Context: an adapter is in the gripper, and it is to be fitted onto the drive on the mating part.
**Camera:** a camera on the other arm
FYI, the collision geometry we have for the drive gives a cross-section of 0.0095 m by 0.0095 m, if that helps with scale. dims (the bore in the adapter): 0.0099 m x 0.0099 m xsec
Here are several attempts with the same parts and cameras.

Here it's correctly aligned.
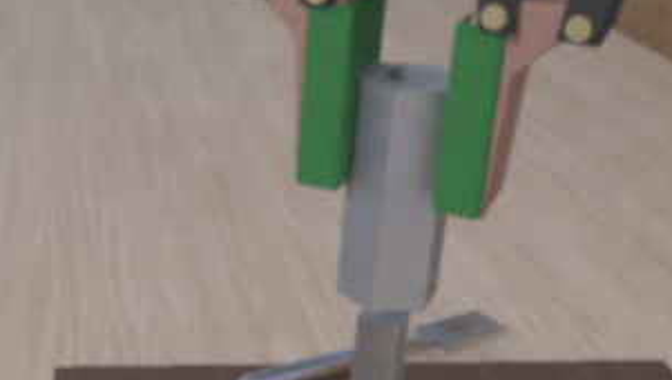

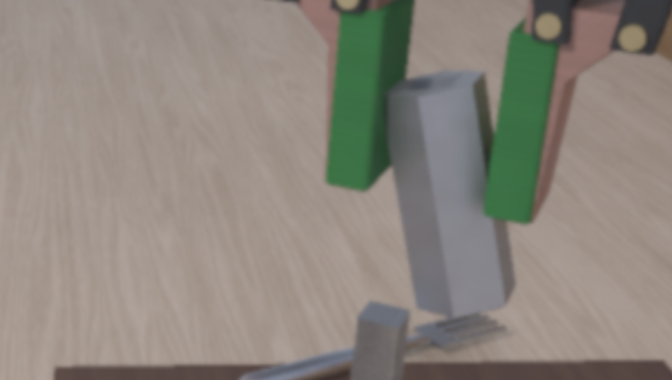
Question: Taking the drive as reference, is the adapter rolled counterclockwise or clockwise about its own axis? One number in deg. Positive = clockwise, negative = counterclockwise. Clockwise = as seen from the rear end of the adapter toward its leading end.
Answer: 0
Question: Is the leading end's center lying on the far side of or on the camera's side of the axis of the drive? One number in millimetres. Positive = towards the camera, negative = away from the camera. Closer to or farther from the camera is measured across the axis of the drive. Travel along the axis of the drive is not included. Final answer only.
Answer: -4.1
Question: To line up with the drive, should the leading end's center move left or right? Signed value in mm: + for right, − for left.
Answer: -17.1
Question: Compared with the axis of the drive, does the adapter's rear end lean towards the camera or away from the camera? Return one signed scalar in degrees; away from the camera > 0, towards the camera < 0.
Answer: 3
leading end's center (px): [466, 297]
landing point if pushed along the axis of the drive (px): [464, 316]

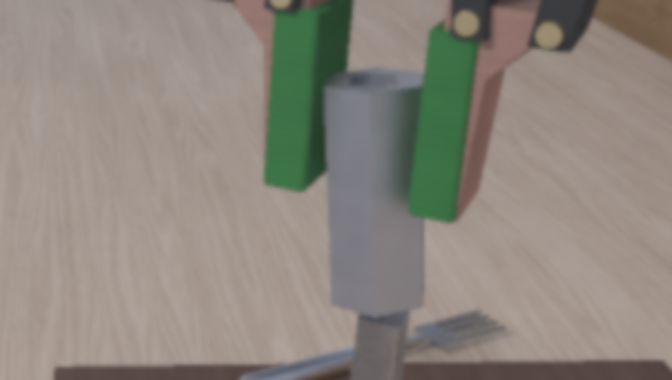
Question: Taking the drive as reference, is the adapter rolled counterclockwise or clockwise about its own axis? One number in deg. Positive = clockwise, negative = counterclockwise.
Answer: -13
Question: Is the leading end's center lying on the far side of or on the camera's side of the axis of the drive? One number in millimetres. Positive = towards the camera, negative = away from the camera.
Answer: -0.8
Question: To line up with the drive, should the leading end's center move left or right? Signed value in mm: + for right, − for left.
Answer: 1.7
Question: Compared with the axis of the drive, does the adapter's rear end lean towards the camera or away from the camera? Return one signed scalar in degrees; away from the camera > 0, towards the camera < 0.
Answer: 2
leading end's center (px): [378, 296]
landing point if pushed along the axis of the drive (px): [376, 311]
